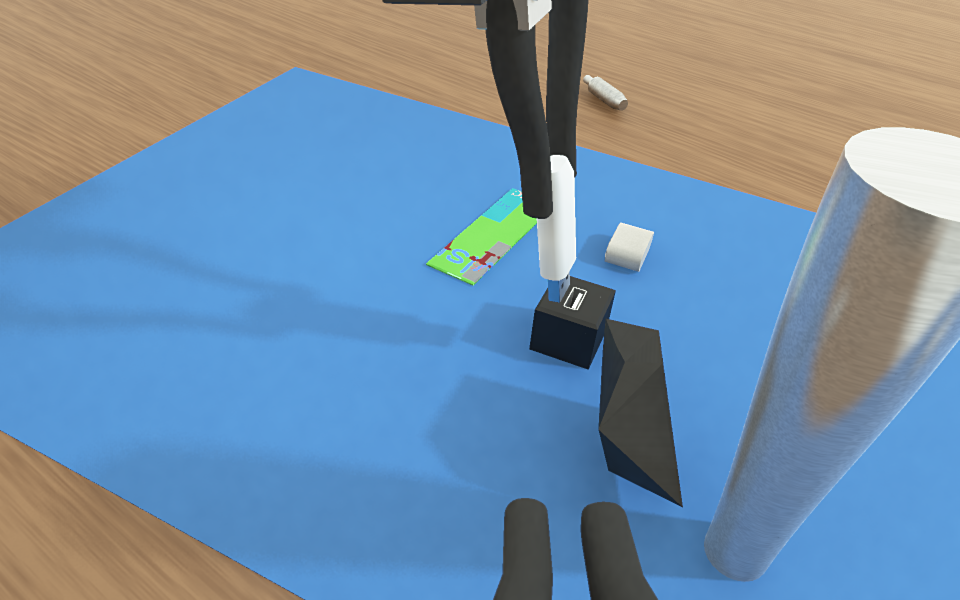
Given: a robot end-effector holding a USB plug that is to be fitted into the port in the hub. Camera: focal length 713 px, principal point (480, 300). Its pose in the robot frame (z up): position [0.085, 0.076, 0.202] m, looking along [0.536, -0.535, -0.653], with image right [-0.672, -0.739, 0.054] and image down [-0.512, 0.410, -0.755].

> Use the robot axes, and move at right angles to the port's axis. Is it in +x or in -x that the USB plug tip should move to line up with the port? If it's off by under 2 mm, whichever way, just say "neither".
neither
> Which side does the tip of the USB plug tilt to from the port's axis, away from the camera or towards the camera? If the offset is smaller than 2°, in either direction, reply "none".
none
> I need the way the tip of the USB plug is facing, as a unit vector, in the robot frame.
[-0.14, -0.08, -0.99]
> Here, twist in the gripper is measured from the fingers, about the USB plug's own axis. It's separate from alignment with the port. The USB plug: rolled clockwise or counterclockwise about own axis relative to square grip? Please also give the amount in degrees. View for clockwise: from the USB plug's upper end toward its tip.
0°
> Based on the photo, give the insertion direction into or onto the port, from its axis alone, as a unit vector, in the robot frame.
[0.00, 0.00, -1.00]
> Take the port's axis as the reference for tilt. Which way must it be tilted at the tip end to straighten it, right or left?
left
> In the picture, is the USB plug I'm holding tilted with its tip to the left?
No
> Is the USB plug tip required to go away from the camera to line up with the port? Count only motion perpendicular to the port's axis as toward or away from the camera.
yes
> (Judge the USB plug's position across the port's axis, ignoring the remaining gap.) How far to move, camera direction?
7 mm away from the camera.
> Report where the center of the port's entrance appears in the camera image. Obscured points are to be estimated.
(575, 298)
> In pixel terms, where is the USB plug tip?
(559, 292)
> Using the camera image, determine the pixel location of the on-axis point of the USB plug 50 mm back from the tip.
(554, 174)
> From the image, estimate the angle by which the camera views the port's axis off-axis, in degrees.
50°
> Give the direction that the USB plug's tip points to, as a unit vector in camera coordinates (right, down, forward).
[0.10, 0.78, 0.61]
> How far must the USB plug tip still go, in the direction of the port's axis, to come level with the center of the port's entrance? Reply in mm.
8 mm
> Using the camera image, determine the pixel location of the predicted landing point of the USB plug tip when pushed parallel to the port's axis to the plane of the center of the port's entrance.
(556, 308)
